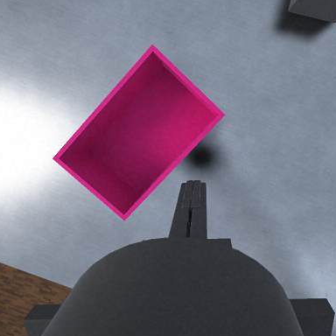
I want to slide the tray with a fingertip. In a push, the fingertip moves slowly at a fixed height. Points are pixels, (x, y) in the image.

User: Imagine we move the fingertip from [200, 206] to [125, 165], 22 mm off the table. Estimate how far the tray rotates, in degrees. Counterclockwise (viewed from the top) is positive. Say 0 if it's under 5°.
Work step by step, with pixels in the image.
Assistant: In the image, it goes mostly left.
The center of mass is at [147, 134].
The push's line passes below the center of mass.
Pushing left, below the center of mass, turns it clockwise.
Answer: -30
